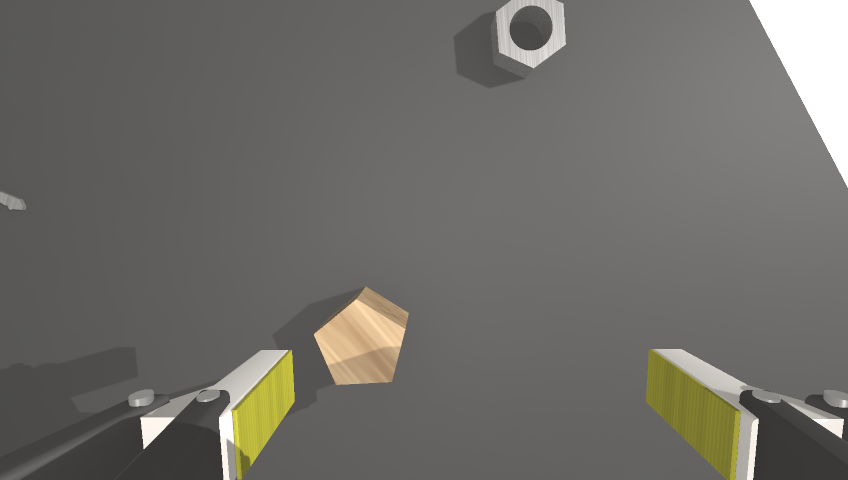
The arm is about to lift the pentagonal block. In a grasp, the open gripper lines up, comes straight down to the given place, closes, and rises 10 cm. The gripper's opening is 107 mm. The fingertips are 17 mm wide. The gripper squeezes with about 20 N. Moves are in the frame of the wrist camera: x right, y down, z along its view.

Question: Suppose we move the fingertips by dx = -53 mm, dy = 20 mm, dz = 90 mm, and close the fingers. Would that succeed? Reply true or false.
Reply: true
